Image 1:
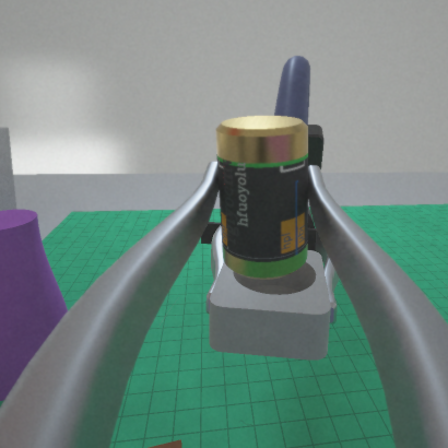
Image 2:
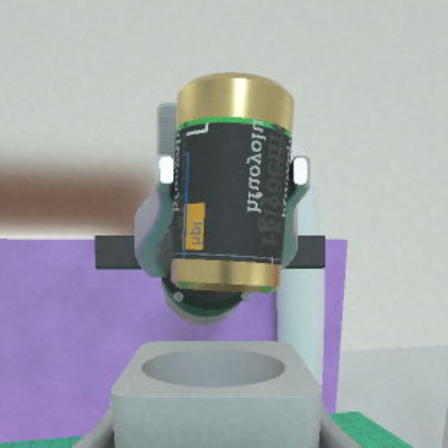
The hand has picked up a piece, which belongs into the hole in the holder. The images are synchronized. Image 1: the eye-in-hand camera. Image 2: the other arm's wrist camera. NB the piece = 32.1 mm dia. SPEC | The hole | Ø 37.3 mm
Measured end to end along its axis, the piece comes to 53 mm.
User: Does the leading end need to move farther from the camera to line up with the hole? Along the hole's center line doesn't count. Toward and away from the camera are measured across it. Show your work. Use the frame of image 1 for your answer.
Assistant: Image 1: leading end at [265, 258], hole at [274, 271]
Image 2: leading end at [225, 290], hole at [213, 365]
Let g be the gap along the axis, d the offset away from image 1's camera, and s the offset to the right in image 1
s ≈ -4.0 mm
In image 1 it looks 4.7 mm out along the axis: 0.88 g + 0.47 d + 0.01 s = 4.7
In image 2 it looks 22.3 mm out along the axis: 0.96 g - 0.26 d - 0.01 s = 22.3
Solving: g = 17.2 mm, d = -22.1 mm
Answer: Yes
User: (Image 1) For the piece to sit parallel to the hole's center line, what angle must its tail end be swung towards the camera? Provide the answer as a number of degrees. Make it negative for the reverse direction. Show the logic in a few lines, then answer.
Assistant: If it were straight, the piece would be seen about 64° from end-on
It's seen about 59° from end-on
Its tail end leans 64 - 59 = 5° closer to the camera, so its leading end points farther from the camera
Answer: -5
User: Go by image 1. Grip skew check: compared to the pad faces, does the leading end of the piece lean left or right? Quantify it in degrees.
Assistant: Right, 3°
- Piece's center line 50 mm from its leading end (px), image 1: [261, 129]
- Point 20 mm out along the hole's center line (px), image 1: [276, 229]
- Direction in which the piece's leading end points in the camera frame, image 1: [0.02, 0.97, 0.24]
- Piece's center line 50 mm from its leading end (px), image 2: [235, 105]
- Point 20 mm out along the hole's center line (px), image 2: [213, 288]
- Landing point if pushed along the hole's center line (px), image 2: [224, 346]
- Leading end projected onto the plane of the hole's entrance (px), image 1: [263, 298]
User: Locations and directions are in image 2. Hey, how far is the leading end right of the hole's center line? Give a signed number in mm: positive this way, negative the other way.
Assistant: 3.1
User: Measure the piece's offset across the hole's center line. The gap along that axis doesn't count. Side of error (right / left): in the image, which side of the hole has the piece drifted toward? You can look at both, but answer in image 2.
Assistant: Right
